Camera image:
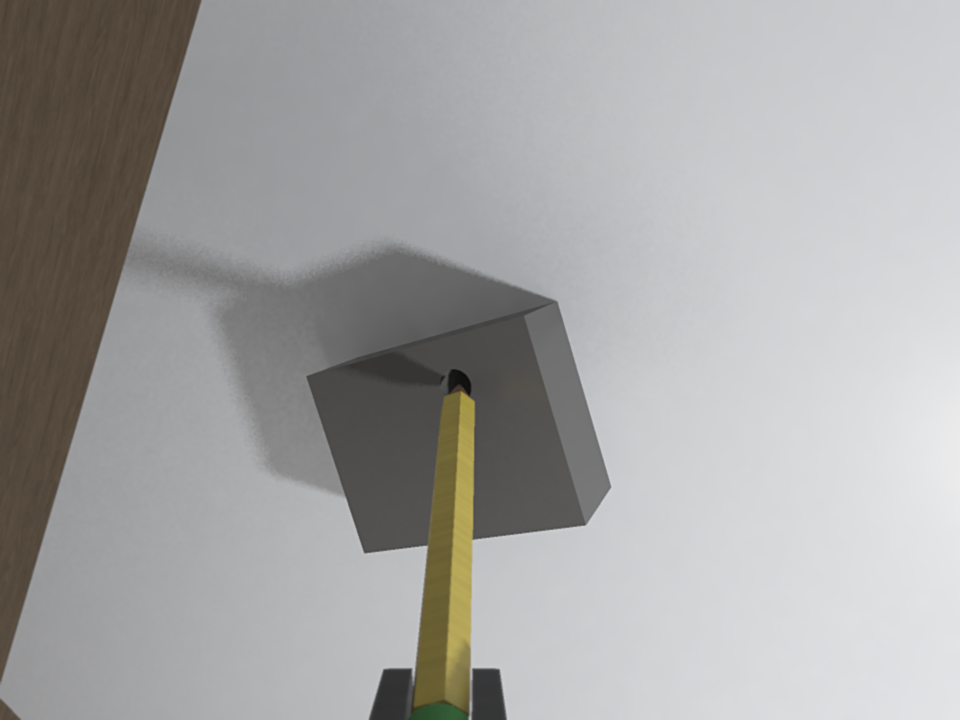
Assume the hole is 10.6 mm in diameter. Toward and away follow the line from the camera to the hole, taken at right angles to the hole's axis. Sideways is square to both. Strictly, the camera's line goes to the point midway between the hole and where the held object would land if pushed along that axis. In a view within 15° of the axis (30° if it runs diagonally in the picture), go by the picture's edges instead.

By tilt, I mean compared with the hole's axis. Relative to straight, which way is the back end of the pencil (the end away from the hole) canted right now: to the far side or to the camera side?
Camera side
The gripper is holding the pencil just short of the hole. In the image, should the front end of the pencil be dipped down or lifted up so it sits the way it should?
down
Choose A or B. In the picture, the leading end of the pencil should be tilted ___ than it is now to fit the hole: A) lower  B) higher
A
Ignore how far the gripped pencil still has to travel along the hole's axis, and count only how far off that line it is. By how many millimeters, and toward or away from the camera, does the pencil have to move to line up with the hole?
1.3 mm away from the camera.
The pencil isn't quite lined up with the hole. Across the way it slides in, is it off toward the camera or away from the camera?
toward
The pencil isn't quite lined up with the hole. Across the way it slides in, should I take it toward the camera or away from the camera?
away
